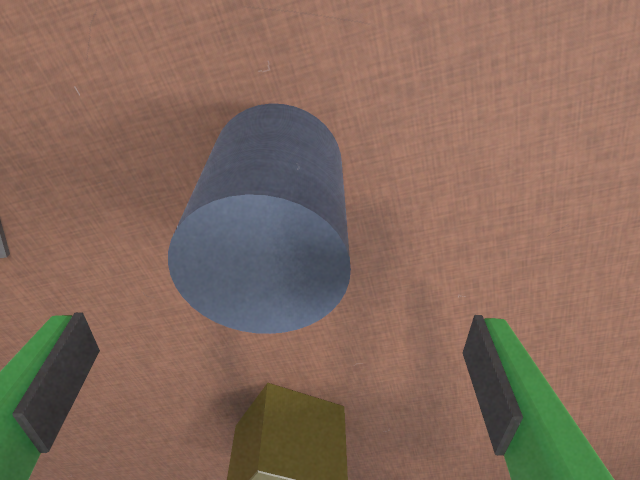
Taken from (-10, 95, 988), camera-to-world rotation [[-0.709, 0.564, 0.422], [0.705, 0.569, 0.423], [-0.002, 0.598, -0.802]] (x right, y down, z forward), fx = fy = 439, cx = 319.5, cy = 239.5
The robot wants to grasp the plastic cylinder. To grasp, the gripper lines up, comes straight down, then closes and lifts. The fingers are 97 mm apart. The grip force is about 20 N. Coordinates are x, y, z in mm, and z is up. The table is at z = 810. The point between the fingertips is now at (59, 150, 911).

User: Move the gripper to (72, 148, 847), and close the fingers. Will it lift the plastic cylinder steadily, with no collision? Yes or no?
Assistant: Yes

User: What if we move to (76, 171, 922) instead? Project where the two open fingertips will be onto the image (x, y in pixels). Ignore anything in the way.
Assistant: (117, 430) and (469, 432)

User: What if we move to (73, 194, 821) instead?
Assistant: (241, 246) and (443, 248)

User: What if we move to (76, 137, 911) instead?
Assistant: (17, 338) and (386, 340)

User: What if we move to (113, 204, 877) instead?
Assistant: (181, 391) and (409, 393)
